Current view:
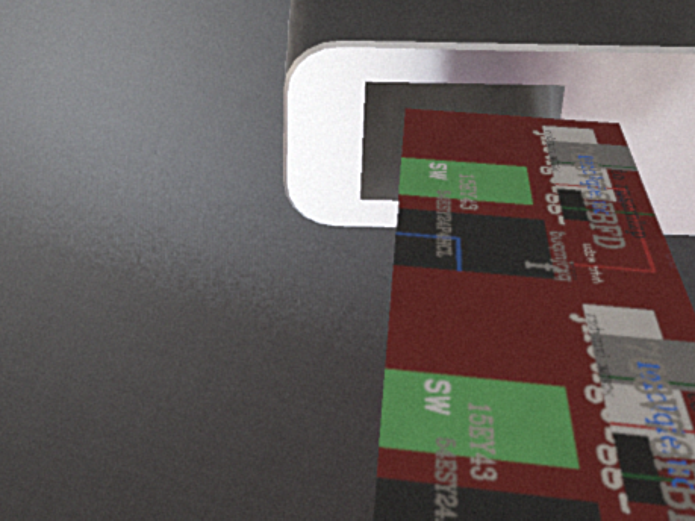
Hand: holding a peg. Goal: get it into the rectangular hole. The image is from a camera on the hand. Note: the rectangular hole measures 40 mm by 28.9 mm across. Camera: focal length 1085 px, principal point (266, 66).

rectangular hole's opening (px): (458, 144)
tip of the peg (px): (504, 182)
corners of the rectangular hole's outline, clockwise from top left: (364, 81), (565, 85), (548, 204), (359, 200)
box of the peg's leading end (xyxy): [397, 108, 619, 255]
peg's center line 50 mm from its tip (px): (523, 335)
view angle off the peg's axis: 26°
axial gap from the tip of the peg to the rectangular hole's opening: 22.3 mm
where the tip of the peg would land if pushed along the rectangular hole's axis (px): (488, 122)
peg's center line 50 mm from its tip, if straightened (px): (554, 373)
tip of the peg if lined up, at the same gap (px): (471, 206)
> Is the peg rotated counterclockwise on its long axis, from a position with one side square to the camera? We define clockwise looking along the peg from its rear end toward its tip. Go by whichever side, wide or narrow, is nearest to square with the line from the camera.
no
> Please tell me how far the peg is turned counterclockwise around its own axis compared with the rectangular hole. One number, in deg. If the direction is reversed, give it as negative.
0
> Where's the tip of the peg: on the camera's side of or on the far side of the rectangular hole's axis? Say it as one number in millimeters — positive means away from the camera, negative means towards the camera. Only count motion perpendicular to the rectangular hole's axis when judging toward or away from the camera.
-3.8
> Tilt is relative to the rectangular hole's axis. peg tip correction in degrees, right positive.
-3
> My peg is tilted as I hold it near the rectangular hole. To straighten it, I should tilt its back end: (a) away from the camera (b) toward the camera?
a
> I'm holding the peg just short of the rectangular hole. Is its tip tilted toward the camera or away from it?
Away from the camera.
